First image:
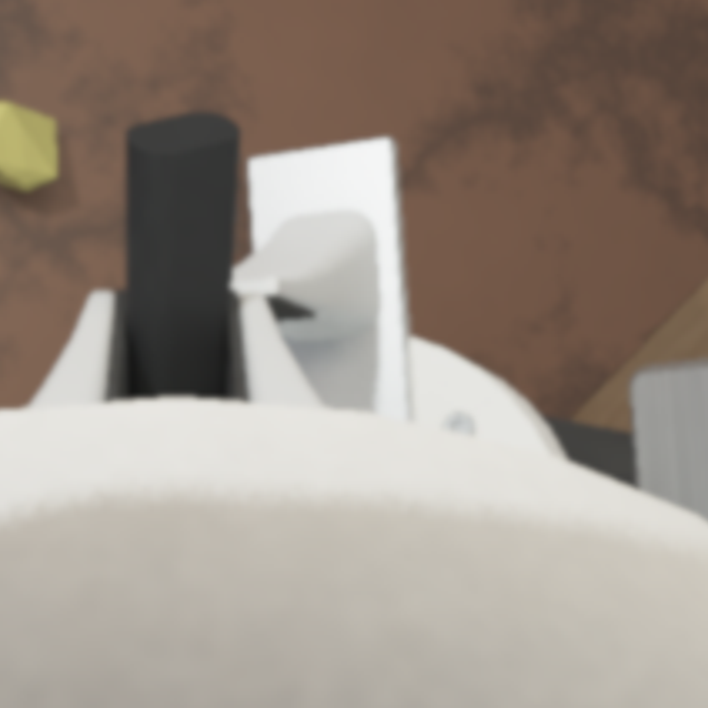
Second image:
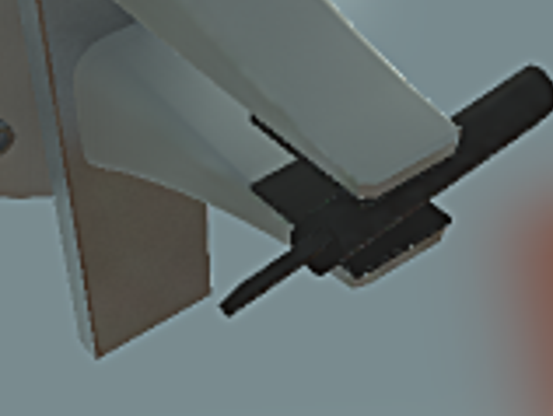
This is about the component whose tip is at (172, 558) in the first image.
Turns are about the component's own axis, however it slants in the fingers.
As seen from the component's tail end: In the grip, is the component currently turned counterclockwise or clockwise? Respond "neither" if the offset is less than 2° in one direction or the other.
counterclockwise

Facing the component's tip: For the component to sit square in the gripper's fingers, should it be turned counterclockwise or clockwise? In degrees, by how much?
31.0° counterclockwise

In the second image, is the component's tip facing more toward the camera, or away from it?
toward
